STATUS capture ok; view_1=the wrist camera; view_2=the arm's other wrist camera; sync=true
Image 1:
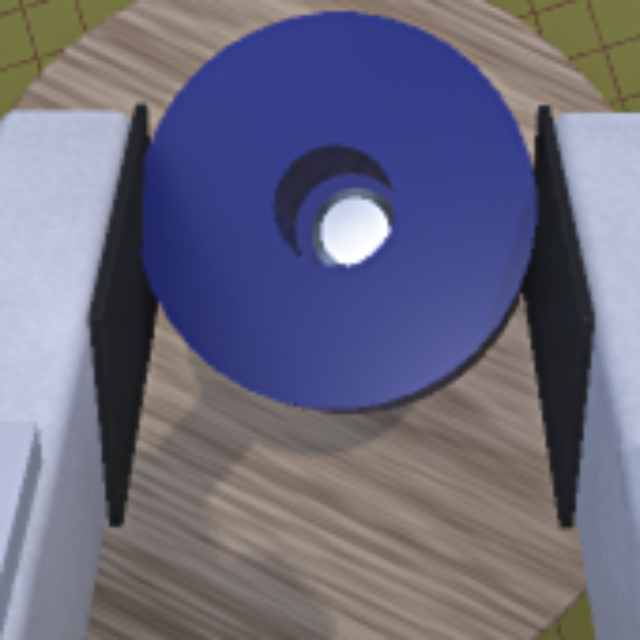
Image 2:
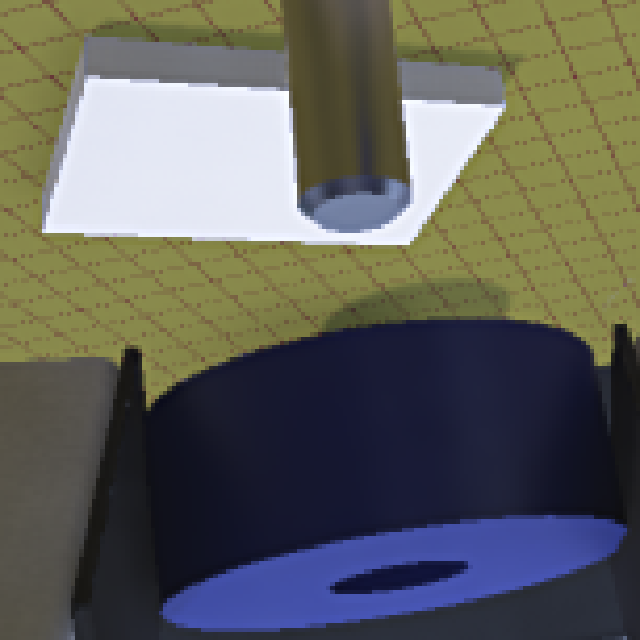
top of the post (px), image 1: (355, 231)
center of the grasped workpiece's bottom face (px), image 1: (350, 228)
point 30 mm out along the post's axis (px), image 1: (341, 210)
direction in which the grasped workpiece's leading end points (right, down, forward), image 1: [0.11, 0.21, 0.97]
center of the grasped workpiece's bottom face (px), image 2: (371, 393)
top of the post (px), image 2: (356, 213)
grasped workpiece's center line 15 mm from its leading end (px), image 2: (397, 564)
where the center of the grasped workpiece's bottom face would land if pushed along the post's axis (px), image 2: (353, 209)
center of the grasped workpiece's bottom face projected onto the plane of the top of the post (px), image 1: (357, 239)
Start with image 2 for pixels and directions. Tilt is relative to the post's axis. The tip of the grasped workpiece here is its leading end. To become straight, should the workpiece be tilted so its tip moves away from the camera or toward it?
It should be tilted so its tip moves away from the camera.
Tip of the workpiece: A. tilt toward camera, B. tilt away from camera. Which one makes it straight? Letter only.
B
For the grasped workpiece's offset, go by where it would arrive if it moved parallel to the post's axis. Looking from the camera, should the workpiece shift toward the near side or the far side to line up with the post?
Far side
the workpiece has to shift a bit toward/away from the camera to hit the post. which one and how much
away, 0.9 mm
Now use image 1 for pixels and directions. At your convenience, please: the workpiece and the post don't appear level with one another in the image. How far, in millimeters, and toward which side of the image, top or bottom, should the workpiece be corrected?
Toward the top, 0.9 mm
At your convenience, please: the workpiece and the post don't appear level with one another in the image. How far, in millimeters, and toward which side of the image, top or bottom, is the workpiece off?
Toward the bottom, 0.9 mm
